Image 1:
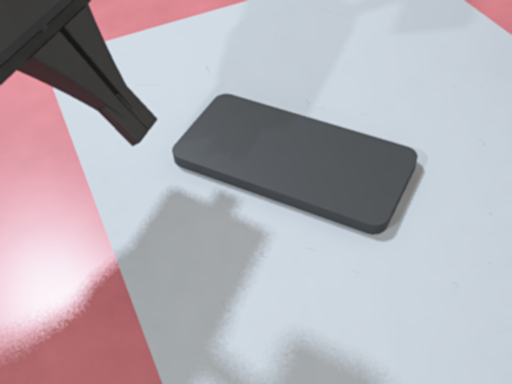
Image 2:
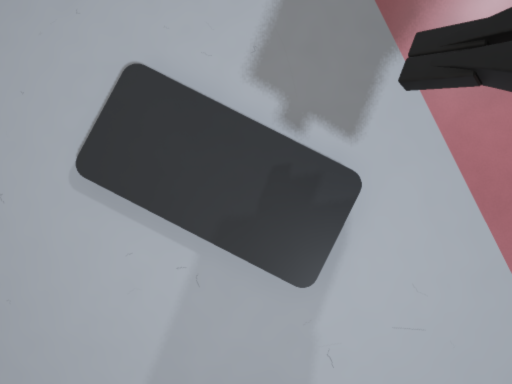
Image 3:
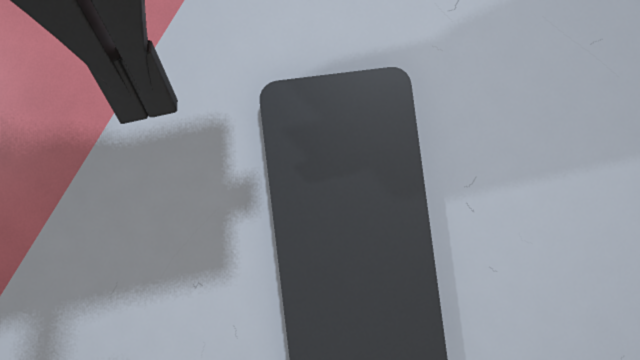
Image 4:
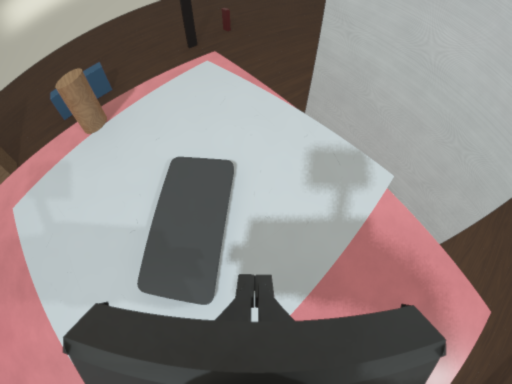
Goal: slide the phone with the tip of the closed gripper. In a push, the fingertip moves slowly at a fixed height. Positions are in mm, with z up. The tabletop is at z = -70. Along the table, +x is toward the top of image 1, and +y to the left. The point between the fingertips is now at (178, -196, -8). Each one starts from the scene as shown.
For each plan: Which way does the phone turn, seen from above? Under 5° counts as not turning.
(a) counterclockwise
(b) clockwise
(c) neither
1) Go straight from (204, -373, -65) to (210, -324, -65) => c
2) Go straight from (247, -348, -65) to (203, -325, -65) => b
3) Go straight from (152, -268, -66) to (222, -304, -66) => a
